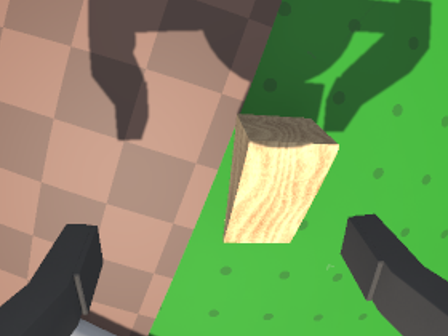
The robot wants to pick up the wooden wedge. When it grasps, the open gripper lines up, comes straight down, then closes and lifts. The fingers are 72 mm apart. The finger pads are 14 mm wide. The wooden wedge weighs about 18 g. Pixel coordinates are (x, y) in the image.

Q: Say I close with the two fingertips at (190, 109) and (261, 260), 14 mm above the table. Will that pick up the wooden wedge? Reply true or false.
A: false
